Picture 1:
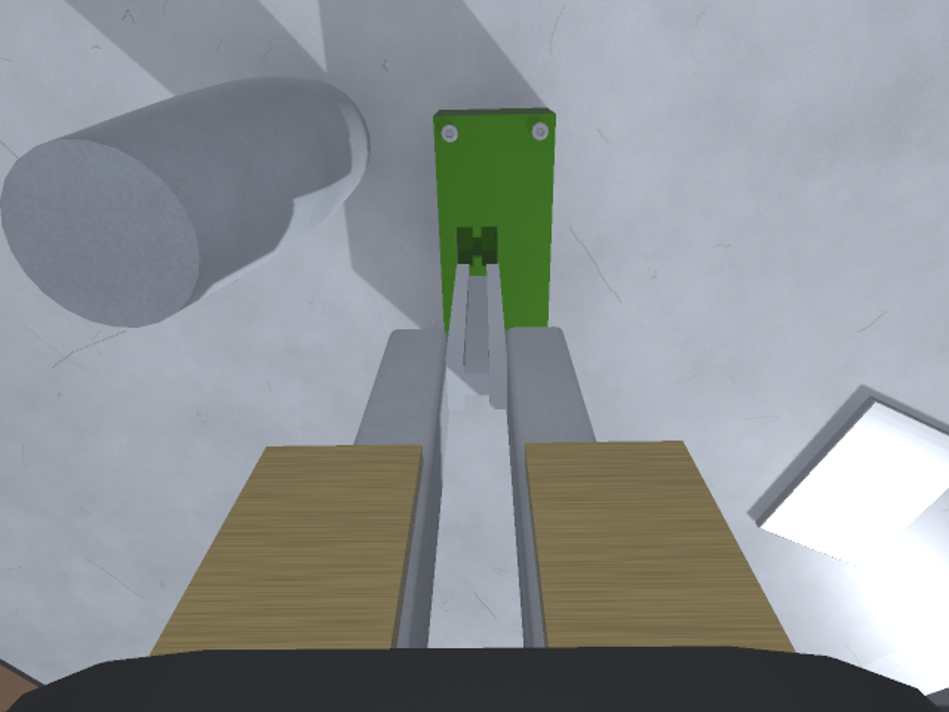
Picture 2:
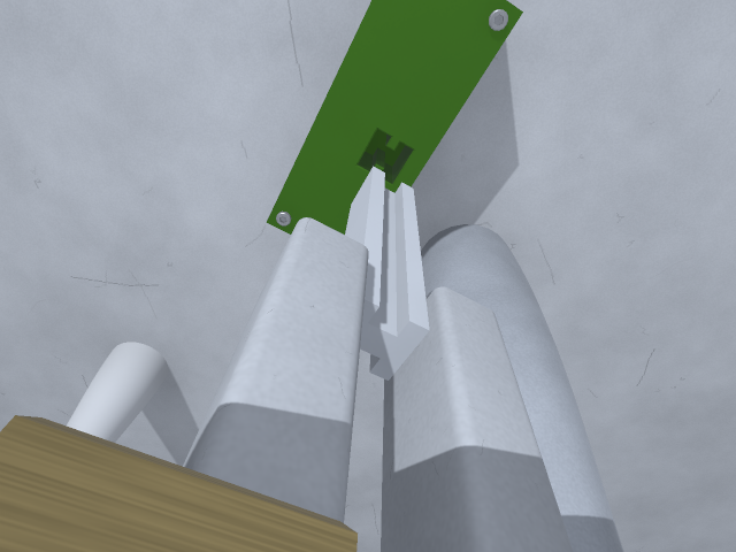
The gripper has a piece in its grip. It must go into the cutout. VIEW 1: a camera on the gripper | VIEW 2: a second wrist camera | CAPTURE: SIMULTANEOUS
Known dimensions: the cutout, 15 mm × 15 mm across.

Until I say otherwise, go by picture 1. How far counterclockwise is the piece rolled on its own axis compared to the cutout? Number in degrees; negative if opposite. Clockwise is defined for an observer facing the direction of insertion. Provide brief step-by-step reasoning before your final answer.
Across its tip, its midline runs from [457, 284] to [498, 283]
Matched to the cutout, that would run from [457, 284] to [498, 283]
So it's rolled about 0°
Answer: 0
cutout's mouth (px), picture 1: [476, 247]
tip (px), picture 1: [478, 283]
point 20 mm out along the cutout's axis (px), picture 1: [476, 263]
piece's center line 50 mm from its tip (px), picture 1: [477, 355]
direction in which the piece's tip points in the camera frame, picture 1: [0.01, -0.45, 0.89]
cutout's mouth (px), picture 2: [385, 157]
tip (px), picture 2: [381, 196]
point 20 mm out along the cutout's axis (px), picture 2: [384, 176]
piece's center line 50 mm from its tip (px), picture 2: [376, 294]
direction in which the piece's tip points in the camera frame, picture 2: [0.04, -0.52, 0.85]
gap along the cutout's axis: 39.4 mm
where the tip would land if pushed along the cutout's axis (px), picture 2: [384, 155]
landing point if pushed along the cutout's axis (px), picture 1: [478, 248]
